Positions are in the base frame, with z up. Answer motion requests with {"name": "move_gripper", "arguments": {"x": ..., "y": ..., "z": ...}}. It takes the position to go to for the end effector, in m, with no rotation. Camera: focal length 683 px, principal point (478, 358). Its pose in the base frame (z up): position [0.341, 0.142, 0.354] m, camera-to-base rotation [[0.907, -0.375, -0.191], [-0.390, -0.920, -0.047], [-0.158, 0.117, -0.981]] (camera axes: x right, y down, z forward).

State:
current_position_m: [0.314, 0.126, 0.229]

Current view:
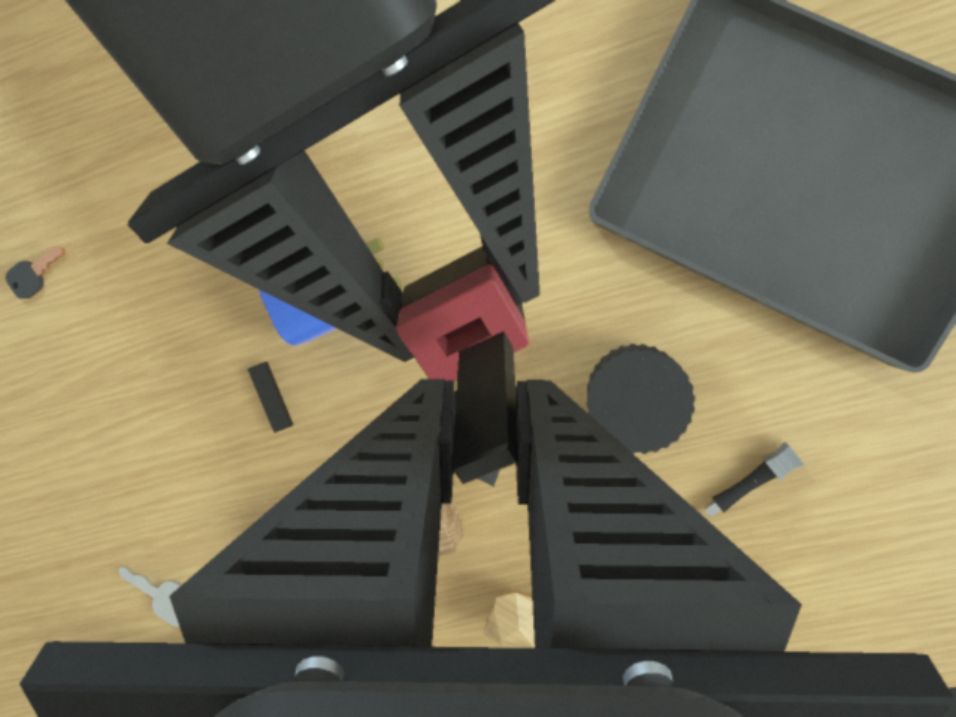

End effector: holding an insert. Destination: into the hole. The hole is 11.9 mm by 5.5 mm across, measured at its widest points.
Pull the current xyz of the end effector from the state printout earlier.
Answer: [0.314, 0.126, 0.229]
